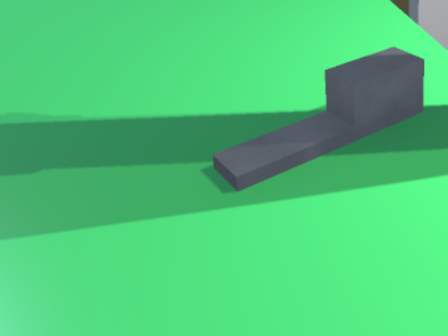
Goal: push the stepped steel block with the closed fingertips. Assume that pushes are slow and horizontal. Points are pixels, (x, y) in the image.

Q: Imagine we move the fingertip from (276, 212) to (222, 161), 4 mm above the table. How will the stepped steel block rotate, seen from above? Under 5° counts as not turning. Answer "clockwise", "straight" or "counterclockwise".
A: clockwise
